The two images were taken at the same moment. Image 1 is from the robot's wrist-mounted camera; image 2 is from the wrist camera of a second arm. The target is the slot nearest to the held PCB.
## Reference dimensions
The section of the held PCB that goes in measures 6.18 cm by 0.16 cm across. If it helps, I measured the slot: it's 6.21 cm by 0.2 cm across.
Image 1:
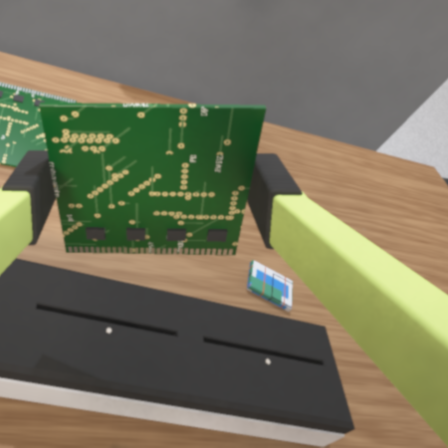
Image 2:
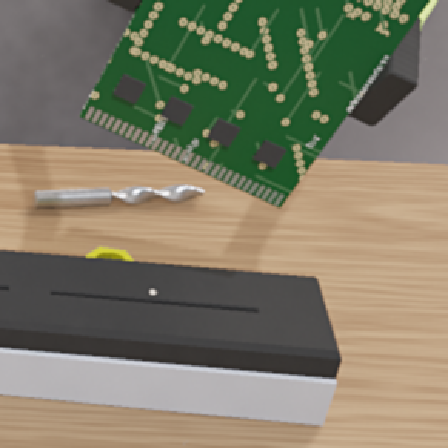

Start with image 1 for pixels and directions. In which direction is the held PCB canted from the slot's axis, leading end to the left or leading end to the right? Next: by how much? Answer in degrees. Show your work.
Leading end at (150, 252)
50 mm back along its center line: (151, 156)
If it were straight, that would be at (211, 165)
The difference has a component of 56.6 px to the left
At about 3.15 px/mm, that's 56.6 / 3.15 = 18.0 mm
Its top leans asin(18.0 / 50) = 21° that way, so its leading end points to the right
Answer: 21° right
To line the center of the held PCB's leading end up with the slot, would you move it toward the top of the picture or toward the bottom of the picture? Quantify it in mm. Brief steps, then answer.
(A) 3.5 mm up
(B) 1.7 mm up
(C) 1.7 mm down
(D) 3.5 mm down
Leading end at (150, 252), slot at (109, 320)
Gap along the axis ≈ 47.8 mm
Pushed straight in, it lands at (109, 311)
Its miss has a component of 8.5 px toward the top of the picture
Scale that way ≈ 2.4 px/mm
Offset = 8.5 / 2.4 = 3.5 mm
Answer: D
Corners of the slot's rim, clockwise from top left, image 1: (39, 303), (175, 331), (176, 335), (38, 308)
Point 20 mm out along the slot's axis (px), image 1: (125, 297)
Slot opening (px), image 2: (153, 300)
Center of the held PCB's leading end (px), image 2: (181, 162)
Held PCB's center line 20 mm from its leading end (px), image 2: (220, 99)
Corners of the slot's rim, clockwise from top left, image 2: (53, 290), (254, 308), (255, 311), (52, 293)
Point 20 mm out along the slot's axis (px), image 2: (163, 243)
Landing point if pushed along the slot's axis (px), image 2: (154, 307)
